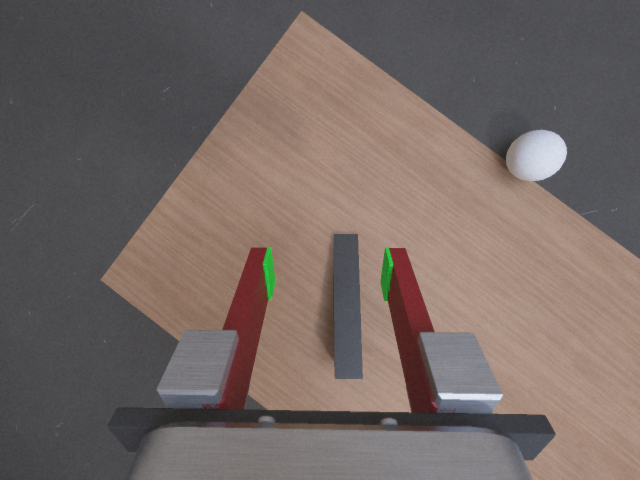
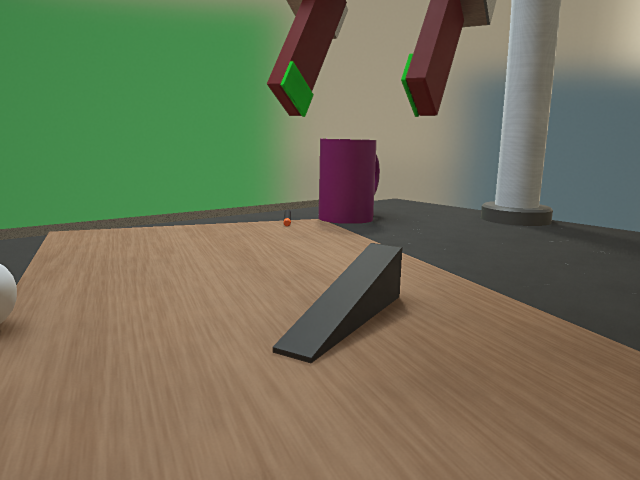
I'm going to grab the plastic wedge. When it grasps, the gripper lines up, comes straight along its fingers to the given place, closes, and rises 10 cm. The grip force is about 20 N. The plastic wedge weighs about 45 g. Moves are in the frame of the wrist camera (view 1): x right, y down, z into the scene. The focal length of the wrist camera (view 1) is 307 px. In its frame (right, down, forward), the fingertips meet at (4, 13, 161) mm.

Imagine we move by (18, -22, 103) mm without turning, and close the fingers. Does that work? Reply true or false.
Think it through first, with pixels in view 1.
Open fingertips: (312, 229) and (378, 229)
Their height above the table: 18 mm
Way in: clear.
Between the pads: nothing. They close 8 mm to the side of it.
Answer: false

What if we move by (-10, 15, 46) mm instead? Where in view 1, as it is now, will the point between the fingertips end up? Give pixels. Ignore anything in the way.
(311, 281)

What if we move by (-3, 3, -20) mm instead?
(321, 275)

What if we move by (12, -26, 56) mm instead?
(342, 222)

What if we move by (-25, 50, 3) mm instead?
(280, 358)
